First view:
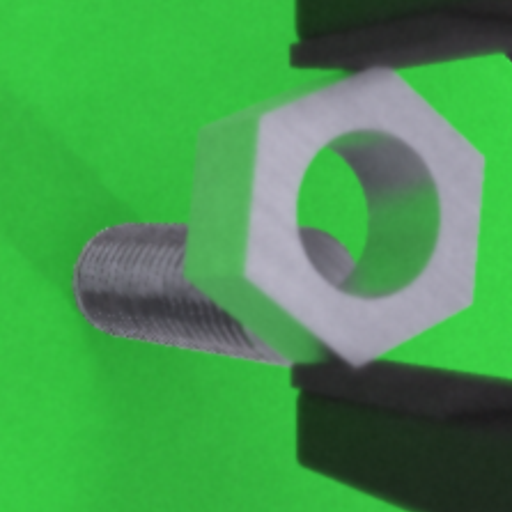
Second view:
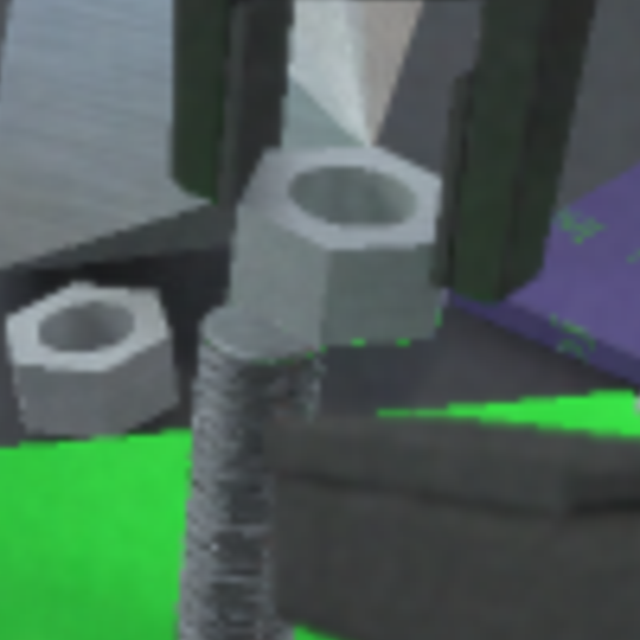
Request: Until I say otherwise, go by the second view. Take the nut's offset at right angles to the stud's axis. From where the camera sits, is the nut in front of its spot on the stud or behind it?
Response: in front
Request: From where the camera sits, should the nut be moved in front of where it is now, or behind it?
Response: behind
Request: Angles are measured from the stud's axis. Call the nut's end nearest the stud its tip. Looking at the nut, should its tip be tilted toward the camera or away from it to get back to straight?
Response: toward
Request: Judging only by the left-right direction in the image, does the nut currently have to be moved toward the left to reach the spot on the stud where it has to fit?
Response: Yes
